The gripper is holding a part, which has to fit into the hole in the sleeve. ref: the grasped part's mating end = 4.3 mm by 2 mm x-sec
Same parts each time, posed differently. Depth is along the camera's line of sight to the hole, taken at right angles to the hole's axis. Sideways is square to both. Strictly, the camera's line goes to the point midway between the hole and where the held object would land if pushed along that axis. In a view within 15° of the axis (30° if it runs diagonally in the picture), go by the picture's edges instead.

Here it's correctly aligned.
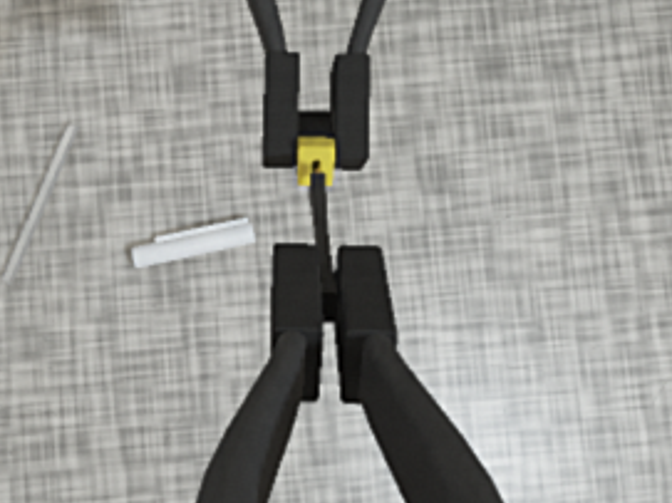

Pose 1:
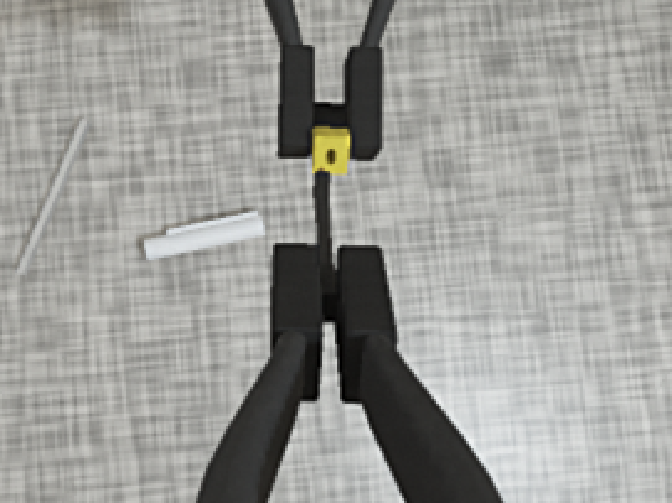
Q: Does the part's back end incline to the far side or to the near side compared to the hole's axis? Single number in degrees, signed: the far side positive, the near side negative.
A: +1
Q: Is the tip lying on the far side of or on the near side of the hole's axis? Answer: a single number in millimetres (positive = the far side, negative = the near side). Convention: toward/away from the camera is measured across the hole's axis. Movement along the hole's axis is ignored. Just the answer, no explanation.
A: -2.5
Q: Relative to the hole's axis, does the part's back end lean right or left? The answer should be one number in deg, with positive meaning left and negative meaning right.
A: +1
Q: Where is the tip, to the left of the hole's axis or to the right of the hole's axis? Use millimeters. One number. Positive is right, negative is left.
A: -3.1
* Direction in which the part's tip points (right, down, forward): [0.06, -0.50, 0.87]

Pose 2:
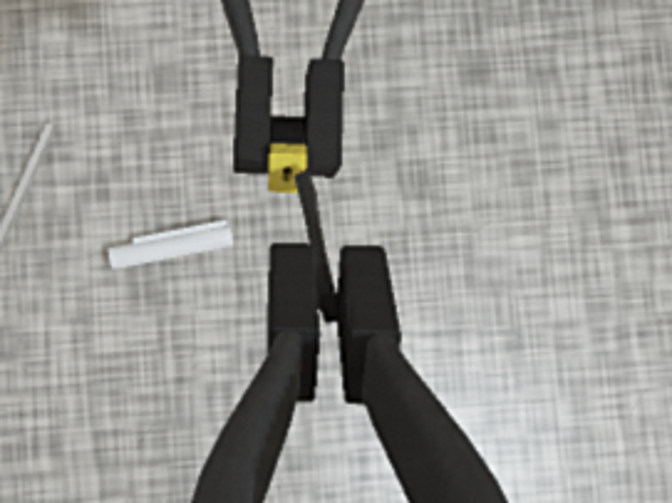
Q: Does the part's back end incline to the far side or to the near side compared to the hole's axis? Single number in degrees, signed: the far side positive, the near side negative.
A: 0
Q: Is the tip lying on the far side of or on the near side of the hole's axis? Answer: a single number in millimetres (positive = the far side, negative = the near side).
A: +0.4
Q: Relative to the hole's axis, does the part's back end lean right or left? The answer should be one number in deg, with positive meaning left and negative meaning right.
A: -4
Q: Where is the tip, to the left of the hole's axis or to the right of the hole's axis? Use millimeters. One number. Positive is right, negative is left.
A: +4.4
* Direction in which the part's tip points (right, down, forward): [-0.03, -0.49, 0.87]

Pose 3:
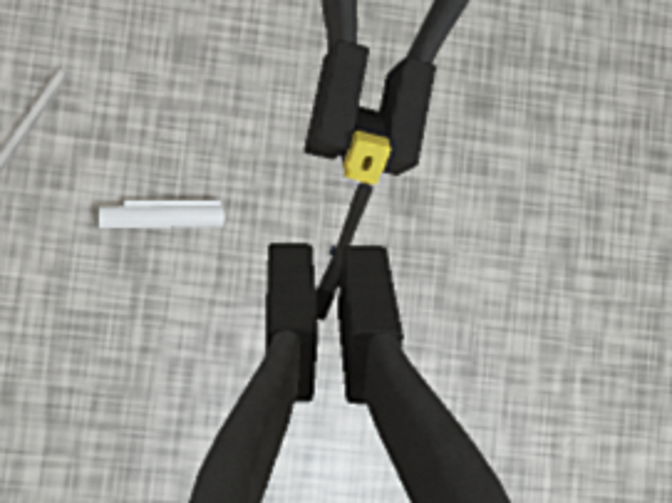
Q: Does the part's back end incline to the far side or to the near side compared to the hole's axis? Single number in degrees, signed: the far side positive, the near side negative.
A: -6
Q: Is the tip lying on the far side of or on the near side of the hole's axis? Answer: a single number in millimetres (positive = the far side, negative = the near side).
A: +3.0
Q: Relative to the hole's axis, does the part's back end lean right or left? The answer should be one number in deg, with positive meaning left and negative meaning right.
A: +13
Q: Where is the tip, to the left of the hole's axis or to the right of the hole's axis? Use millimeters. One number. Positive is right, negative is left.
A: -1.7
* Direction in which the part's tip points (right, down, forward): [0.29, -0.42, 0.86]

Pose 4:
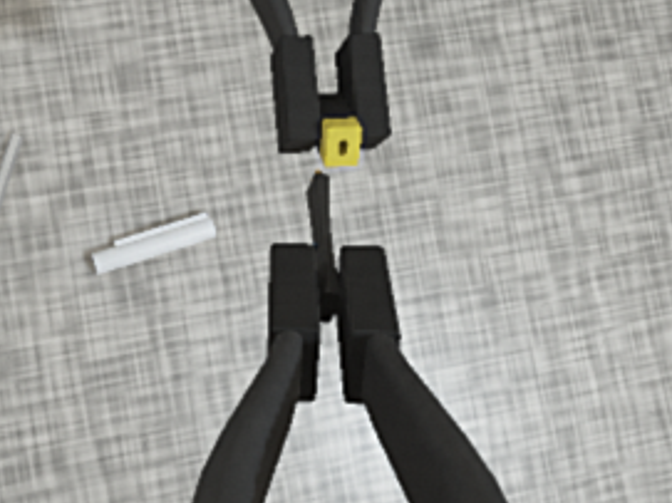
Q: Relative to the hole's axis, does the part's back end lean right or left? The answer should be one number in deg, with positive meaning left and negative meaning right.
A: +9
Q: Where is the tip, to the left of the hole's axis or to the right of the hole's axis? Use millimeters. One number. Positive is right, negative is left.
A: -9.5
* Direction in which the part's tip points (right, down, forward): [0.04, -0.48, 0.87]

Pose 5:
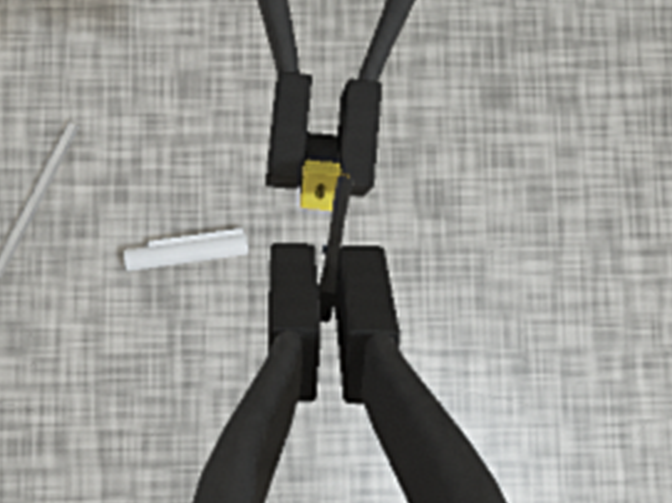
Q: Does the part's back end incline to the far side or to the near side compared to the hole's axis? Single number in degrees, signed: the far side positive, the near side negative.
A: -2
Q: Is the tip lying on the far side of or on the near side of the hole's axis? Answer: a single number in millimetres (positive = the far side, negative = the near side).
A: -3.7
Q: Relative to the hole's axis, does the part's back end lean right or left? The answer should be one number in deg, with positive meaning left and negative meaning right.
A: +7
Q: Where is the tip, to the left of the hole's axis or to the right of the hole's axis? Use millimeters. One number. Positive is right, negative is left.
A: +6.5
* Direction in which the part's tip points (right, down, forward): [0.18, -0.46, 0.87]

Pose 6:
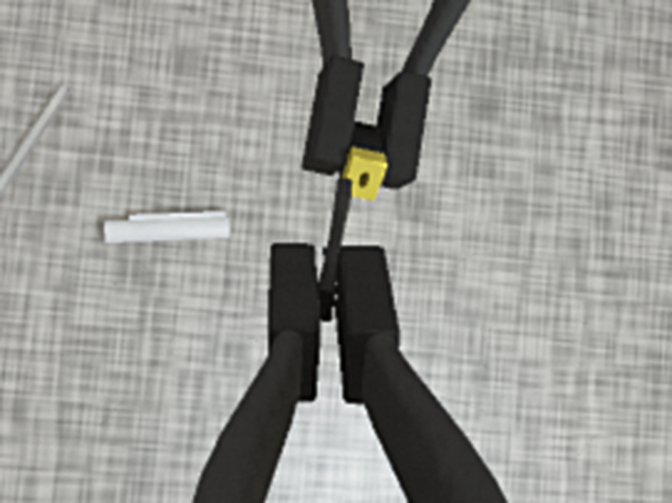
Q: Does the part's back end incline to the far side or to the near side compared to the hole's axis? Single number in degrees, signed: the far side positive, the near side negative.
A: -4
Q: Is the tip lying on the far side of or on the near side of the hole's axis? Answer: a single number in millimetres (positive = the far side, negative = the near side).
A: -1.5
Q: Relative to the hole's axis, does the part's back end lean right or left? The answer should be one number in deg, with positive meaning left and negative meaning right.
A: +8
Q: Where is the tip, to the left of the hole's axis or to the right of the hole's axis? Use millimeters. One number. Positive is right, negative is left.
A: -4.9
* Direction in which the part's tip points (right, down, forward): [0.19, -0.44, 0.88]

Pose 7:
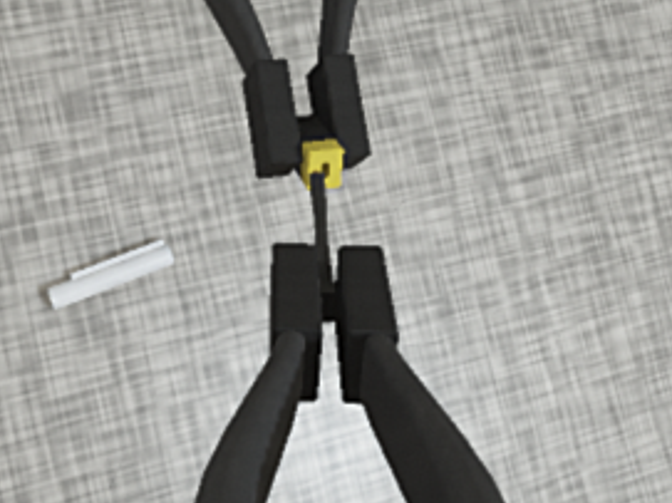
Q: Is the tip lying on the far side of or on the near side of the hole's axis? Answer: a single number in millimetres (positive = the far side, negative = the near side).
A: -2.4
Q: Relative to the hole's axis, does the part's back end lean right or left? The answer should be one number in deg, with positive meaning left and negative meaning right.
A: +14
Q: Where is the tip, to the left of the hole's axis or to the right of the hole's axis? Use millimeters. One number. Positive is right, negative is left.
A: -2.8
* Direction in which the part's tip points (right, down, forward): [0.04, -0.48, 0.87]
